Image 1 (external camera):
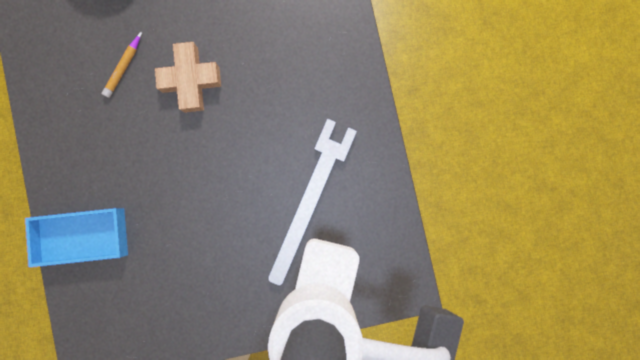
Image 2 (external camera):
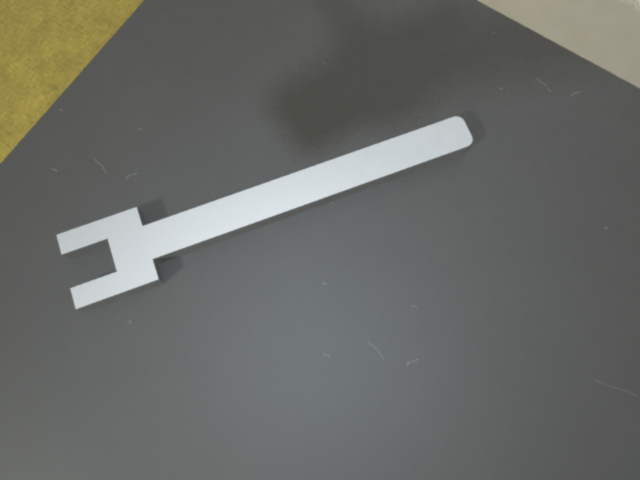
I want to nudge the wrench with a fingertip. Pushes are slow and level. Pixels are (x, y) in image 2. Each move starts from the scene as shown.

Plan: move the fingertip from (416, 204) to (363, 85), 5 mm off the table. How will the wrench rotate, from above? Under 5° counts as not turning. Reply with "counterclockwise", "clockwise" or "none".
counterclockwise

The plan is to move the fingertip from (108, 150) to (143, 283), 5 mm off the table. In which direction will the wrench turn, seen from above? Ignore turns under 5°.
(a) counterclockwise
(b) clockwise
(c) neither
a

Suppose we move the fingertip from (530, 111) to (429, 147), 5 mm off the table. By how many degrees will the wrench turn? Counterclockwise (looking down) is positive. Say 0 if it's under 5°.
0

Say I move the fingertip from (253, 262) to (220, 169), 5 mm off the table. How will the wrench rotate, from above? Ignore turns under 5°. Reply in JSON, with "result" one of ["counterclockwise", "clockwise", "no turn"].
{"result": "clockwise"}

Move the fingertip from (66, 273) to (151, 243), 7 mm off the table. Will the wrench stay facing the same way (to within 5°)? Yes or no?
Yes

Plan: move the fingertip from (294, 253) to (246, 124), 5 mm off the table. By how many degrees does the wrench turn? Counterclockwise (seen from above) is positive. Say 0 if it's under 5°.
30

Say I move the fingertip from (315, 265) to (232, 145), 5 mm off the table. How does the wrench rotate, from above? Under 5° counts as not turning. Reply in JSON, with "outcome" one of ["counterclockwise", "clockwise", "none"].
{"outcome": "counterclockwise"}

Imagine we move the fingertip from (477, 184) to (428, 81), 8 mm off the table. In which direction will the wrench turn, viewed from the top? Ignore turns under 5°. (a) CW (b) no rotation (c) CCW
c

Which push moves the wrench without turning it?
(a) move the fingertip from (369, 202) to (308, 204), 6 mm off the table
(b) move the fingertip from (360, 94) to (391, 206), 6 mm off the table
(a)

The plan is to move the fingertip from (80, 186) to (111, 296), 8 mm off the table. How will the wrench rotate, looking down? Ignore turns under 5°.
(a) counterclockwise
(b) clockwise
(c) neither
a

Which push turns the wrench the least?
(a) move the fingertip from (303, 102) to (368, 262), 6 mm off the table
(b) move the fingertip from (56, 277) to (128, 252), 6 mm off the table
(b)
